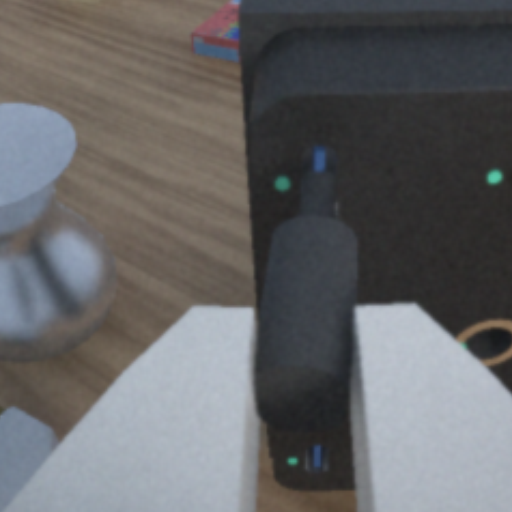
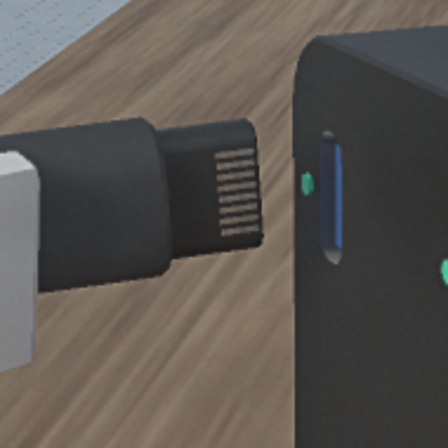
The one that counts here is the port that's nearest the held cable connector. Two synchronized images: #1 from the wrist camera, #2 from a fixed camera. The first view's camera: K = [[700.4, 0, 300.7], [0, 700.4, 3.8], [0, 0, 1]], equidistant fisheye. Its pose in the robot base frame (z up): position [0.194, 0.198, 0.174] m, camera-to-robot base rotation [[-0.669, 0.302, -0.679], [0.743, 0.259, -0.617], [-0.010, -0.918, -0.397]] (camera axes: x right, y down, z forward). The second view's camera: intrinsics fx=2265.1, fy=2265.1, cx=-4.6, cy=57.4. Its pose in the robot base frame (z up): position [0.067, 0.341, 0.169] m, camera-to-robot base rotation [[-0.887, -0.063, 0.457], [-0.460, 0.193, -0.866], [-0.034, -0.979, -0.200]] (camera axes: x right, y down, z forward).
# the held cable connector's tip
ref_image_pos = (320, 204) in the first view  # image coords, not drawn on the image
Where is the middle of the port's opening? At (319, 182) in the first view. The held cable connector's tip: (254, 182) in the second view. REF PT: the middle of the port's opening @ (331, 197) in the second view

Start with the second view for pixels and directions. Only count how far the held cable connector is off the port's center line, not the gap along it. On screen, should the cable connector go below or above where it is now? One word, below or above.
below
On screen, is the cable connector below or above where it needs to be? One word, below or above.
above
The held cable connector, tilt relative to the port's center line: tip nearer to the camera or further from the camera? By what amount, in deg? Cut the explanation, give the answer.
6° nearer
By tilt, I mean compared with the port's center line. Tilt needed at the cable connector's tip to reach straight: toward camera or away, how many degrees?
Away, 6°
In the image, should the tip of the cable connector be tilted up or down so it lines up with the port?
down
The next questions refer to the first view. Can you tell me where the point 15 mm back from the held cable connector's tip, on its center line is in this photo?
(311, 292)
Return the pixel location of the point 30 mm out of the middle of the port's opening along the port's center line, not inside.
(326, 349)
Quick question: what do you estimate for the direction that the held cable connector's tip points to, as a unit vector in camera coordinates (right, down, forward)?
[0.09, -0.45, 0.89]
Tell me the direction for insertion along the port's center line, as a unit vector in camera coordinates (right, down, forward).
[-0.01, -0.40, 0.92]
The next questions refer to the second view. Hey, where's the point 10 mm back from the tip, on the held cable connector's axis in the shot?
(148, 196)
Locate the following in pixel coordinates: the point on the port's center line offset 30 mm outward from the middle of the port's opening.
(19, 230)
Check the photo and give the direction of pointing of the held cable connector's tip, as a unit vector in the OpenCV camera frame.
[0.98, -0.12, 0.14]
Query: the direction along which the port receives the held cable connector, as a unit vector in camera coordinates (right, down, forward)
[0.97, -0.08, 0.24]
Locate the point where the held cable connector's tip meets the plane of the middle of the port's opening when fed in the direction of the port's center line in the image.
(330, 174)
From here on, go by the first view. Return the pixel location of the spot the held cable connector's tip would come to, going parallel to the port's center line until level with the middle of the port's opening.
(318, 170)
